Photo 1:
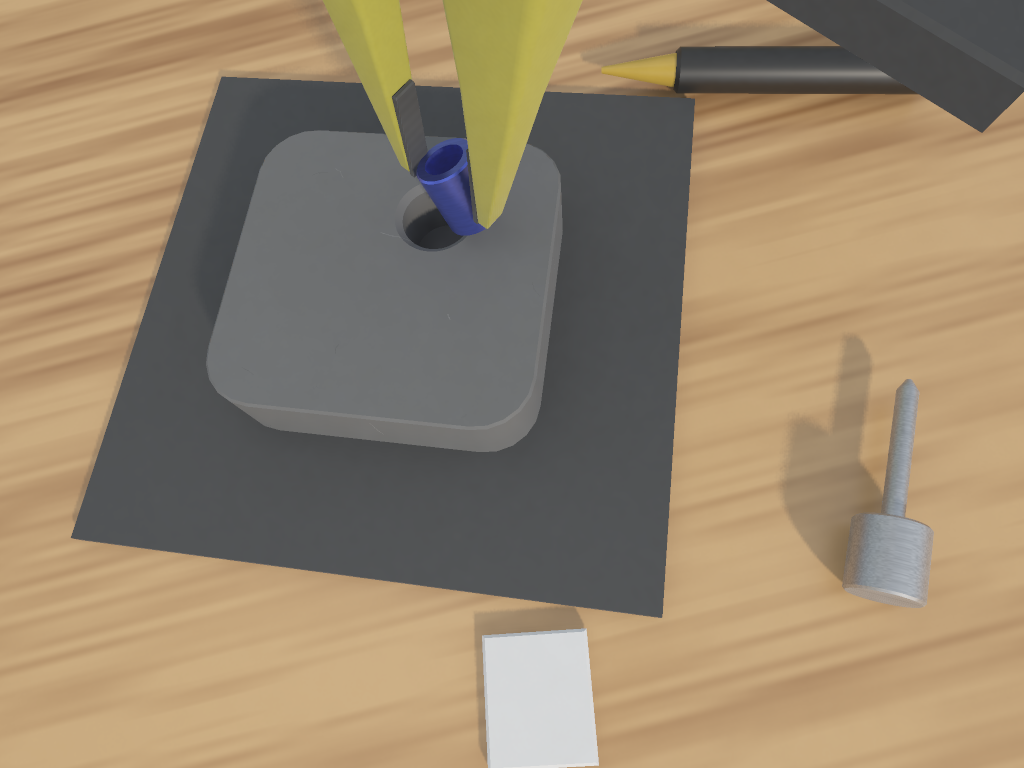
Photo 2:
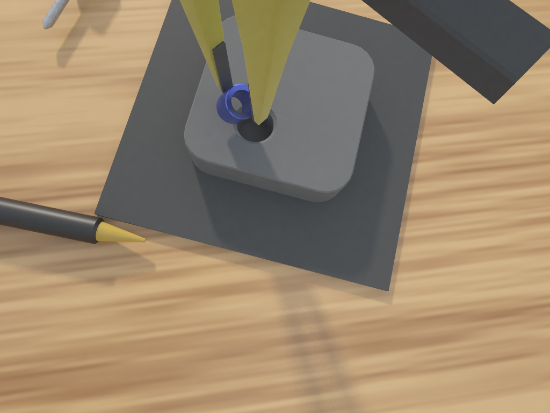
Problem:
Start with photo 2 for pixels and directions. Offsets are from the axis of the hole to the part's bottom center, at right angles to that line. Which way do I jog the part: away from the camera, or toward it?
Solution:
toward

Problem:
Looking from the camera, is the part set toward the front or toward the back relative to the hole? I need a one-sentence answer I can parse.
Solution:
It is set toward the back.

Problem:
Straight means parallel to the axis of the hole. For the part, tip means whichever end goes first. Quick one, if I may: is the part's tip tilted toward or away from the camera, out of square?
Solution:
Away

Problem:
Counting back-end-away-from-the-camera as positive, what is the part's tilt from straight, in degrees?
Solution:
-16.9 degrees

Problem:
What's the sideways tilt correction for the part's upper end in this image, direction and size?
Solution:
Left, 16.2°

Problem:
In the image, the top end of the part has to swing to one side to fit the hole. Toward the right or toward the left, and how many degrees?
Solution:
Toward the left, 16.2°

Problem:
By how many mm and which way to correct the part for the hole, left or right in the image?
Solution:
9 mm right

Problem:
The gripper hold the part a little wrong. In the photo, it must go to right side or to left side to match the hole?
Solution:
Right side

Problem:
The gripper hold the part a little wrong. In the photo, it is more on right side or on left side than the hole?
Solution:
Left side
